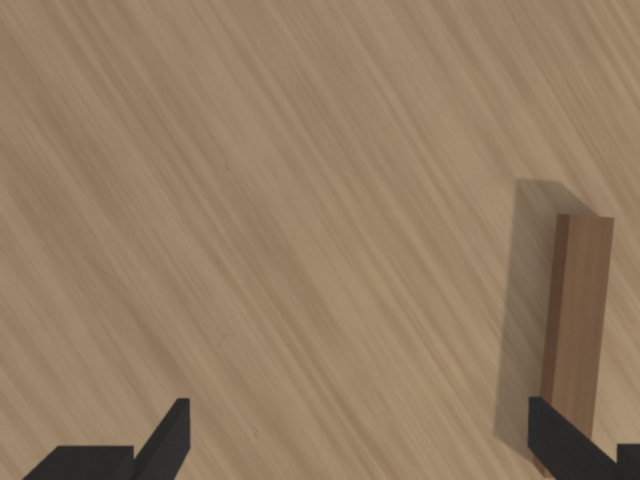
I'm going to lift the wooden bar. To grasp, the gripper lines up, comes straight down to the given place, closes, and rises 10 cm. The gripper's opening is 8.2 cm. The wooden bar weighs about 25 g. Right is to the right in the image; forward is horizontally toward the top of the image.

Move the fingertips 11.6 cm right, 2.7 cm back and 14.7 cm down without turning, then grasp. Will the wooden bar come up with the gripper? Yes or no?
Yes

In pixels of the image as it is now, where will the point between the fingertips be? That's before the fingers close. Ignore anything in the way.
(568, 362)

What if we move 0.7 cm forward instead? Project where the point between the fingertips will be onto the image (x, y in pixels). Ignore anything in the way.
(359, 394)

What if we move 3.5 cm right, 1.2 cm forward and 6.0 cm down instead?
(446, 321)

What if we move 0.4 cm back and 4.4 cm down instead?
(349, 382)
